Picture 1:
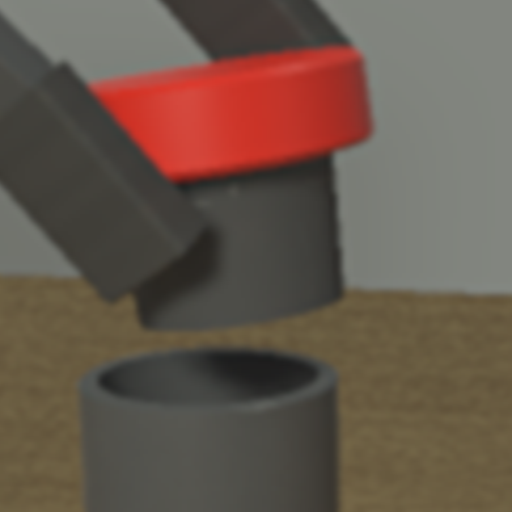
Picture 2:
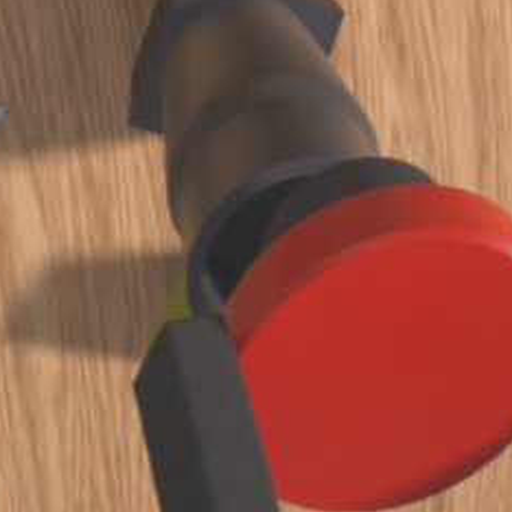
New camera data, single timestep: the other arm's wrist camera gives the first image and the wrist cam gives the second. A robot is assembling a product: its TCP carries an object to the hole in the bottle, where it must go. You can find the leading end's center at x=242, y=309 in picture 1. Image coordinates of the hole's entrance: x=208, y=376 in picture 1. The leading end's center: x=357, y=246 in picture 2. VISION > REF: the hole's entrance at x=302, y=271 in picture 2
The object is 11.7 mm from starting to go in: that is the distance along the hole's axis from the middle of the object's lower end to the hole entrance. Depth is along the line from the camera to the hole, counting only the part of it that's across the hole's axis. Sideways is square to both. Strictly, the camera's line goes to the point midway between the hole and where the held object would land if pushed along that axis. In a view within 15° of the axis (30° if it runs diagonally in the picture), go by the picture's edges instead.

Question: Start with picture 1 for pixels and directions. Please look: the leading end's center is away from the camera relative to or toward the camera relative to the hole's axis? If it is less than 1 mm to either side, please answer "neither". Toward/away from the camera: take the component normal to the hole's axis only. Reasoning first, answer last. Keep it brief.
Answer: Picture 1: leading end at x=242, y=309, hole at x=208, y=376
Picture 2: leading end at x=357, y=246, hole at x=302, y=271
Let g be the gap along the axis, d the offset away from picture 1's camera, and s the offset to the right in picture 1
s ≈ 5.1 mm
In picture 1 it looks 9.0 mm out along the axis: 0.97 g + 0.25 d = 9.0
In picture 2 it looks 8.5 mm across the axis (right is positive): -0.99 d - 0.14 s = 8.5
Solving: g = 11.7 mm, d = -9.3 mm
=> Toward
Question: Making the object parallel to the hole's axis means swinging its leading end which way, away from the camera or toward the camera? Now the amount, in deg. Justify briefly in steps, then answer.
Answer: If it were straight, the object would be seen about 77° from end-on
It's seen about 81° from end-on
Its rear end leans 81 - 77 = 4° away from the camera, so its leading end points toward the camera
=> Away, 4°
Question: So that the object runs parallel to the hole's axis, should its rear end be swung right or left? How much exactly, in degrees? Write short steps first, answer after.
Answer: Leading end at x=242, y=309
30 mm back along its center line: x=208, y=92
If it were straight, that would be at x=235, y=91
The difference has a component of 27.4 px left
At about 7.5 px/mm, that's 27.4 / 7.5 = 3.7 mm
Its rear end leans asin(3.7 / 30) = 7° that way, so its leading end points right
=> Right, 7°
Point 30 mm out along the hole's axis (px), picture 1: x=201, y=168
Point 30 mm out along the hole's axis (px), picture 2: x=328, y=365
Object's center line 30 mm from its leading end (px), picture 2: x=391, y=374
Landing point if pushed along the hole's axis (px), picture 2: x=344, y=216
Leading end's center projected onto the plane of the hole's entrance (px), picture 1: x=245, y=391
